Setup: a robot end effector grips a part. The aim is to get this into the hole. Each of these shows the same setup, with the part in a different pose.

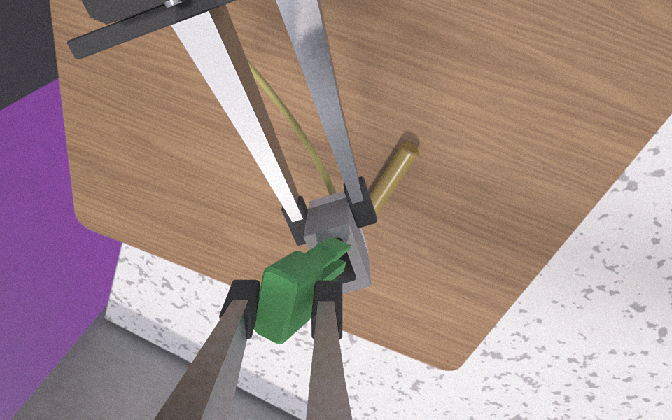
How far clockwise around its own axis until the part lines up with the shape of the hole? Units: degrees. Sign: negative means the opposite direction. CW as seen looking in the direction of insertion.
-31
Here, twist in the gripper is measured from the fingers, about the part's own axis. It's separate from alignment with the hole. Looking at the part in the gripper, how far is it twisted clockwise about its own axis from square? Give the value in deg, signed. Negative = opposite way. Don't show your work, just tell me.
14
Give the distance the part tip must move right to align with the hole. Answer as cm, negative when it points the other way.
0.10
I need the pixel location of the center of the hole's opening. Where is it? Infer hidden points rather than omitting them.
x=338, y=261

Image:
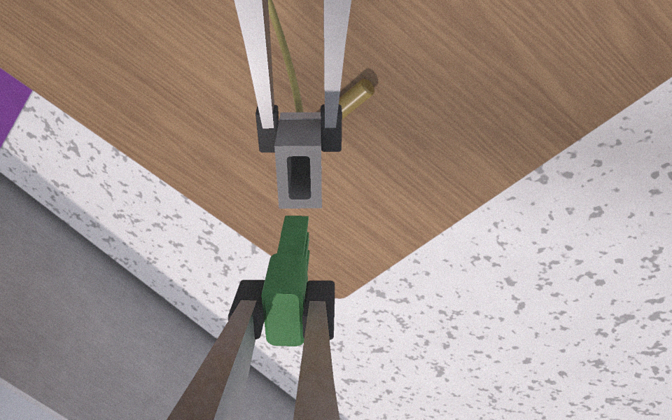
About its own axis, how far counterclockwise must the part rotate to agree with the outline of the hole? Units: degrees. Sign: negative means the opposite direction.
0
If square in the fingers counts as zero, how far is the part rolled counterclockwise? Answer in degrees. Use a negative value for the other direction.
0
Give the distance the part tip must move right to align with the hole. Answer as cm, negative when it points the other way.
-0.08
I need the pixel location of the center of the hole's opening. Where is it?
x=299, y=178
